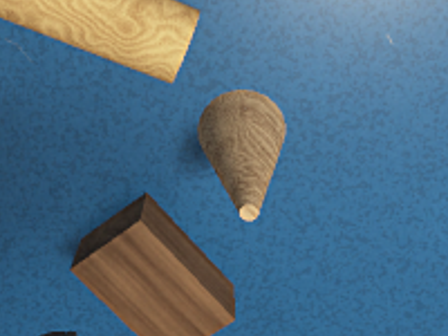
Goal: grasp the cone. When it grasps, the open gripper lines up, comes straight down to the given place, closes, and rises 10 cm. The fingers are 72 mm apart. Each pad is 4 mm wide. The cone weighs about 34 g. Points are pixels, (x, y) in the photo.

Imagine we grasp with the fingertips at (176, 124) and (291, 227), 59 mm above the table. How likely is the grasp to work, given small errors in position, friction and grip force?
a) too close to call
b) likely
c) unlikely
b
